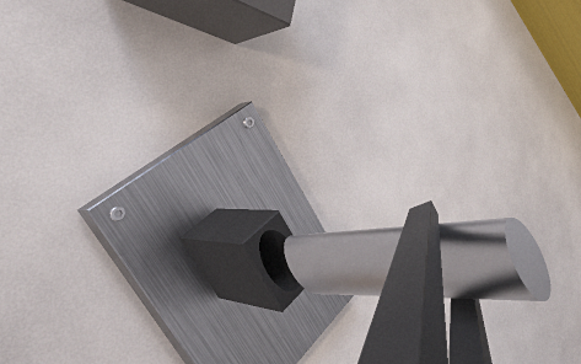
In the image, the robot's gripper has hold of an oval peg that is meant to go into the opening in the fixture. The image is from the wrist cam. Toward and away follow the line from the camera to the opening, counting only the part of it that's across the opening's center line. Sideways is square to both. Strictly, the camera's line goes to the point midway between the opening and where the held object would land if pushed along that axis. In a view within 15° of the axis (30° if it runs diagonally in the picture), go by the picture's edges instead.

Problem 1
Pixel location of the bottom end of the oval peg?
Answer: (305, 264)

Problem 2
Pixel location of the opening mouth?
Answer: (281, 260)

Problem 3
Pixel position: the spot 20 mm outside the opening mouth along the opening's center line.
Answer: (326, 266)

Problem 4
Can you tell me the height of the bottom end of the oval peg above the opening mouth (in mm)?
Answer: 11 mm

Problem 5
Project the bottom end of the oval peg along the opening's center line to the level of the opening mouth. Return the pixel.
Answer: (280, 261)

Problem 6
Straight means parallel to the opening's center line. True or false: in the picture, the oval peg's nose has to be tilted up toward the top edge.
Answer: True

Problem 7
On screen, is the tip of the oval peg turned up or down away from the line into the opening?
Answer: down

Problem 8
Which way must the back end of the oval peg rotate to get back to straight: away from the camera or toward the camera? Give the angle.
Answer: Away from the camera, 2°

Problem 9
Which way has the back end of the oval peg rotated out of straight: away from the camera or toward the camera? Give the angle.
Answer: Toward the camera, 2°

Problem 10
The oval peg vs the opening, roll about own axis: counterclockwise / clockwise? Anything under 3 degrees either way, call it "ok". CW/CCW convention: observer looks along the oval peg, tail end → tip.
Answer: ok

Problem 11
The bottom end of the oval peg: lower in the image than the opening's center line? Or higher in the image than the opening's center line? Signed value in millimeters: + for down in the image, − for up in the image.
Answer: 0

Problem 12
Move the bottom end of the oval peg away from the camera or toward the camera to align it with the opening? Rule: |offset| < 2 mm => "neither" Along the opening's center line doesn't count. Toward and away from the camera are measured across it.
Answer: neither

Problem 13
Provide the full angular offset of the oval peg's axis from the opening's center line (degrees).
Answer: 5 degrees
